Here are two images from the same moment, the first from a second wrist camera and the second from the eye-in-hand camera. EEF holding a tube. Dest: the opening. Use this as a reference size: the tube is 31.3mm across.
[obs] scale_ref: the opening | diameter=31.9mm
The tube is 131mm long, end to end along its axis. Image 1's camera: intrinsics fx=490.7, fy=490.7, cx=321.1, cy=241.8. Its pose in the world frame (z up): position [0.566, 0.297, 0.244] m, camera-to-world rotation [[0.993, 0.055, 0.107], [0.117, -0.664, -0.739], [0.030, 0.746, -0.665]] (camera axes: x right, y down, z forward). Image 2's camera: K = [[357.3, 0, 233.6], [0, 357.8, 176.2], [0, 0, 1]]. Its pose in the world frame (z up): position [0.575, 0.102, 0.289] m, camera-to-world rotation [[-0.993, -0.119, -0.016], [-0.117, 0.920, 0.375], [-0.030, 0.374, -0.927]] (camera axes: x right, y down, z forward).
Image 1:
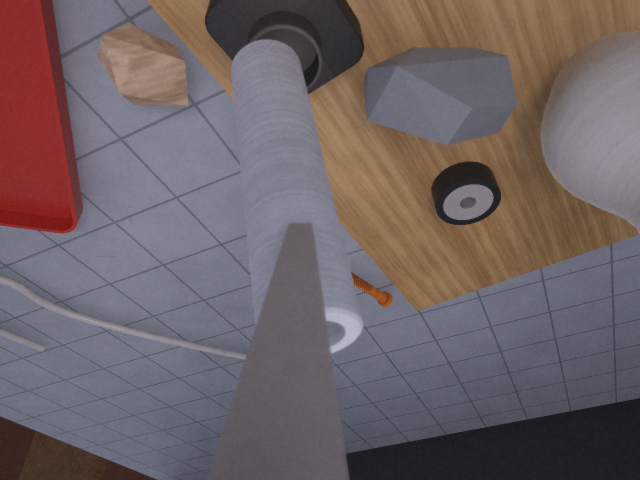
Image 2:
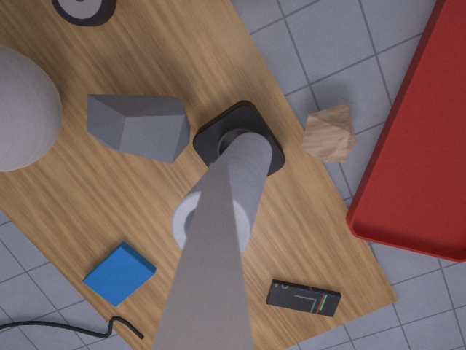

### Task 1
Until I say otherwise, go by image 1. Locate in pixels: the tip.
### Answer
(266, 72)
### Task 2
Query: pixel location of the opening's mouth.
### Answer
(284, 63)
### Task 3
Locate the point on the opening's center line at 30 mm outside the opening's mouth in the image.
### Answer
(282, 99)
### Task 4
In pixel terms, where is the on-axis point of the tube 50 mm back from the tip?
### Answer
(279, 148)
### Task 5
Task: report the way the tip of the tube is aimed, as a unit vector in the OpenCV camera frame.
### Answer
[-0.16, -0.79, 0.59]
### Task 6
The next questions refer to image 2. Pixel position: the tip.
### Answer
(250, 153)
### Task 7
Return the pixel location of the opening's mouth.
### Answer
(240, 151)
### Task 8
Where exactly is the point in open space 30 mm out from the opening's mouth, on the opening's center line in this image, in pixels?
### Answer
(239, 165)
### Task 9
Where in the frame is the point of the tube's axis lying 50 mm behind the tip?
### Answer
(240, 172)
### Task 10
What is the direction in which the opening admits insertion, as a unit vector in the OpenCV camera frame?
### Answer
[0.03, -0.37, 0.93]
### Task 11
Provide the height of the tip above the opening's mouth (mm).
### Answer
6.8 mm
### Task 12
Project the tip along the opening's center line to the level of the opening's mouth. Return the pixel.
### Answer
(250, 150)
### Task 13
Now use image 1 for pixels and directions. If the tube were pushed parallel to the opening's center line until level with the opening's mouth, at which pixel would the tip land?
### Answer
(267, 64)
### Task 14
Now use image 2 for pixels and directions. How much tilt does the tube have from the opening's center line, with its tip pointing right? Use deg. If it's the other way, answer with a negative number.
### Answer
+8
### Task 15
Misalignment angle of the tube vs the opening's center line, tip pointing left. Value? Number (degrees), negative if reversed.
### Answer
-8
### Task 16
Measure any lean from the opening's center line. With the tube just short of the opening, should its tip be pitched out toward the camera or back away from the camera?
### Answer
Out toward the camera
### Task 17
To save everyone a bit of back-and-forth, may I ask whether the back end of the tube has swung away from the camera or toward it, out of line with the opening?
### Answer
Toward
